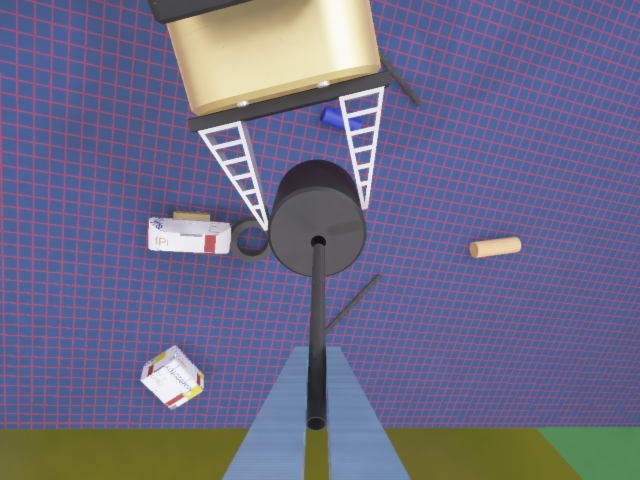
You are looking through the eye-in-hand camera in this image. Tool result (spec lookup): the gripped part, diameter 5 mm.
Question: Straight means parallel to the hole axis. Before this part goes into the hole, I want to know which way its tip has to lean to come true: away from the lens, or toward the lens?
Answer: Away from the lens
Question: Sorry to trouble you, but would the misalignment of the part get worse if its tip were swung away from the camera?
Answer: No
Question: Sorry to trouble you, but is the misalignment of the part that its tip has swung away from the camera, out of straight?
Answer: No
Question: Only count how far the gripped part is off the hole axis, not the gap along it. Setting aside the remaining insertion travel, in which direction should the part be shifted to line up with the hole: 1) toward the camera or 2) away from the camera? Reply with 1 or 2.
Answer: 2
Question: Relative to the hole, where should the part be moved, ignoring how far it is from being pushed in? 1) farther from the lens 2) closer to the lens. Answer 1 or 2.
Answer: 1
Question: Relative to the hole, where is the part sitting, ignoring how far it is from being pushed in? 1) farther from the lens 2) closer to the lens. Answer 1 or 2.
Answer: 2
